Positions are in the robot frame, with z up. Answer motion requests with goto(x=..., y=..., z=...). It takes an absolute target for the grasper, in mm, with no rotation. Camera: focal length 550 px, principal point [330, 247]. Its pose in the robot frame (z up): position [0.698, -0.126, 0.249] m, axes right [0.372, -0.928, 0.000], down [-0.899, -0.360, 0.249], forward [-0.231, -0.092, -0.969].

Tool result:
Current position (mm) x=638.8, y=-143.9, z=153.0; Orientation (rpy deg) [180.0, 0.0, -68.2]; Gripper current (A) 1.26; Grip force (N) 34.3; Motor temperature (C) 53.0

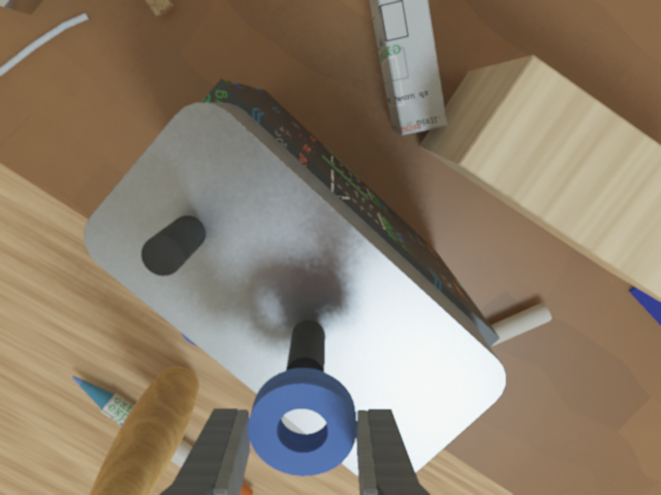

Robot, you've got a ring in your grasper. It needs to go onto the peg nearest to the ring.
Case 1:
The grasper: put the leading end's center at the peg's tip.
goto(x=644.7, y=-141.5, z=149.3)
